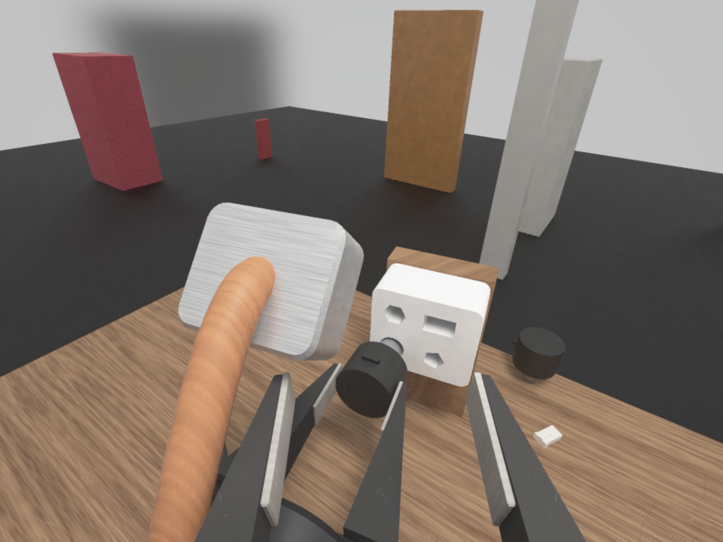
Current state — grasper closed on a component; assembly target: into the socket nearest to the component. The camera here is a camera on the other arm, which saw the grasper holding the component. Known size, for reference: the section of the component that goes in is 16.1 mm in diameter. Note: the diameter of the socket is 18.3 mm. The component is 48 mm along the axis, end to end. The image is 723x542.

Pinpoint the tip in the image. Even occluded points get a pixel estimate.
(390, 347)
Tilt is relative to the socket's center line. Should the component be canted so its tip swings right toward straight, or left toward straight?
Left
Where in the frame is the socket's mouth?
(391, 347)
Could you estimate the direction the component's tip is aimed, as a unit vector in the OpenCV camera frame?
[0.43, -0.46, 0.78]
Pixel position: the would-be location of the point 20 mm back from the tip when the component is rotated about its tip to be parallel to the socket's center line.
(381, 366)
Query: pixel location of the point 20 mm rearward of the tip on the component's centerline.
(379, 365)
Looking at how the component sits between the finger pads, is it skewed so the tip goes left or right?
Right
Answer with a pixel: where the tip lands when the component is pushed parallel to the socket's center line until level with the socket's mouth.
(390, 347)
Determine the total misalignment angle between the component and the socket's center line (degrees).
3
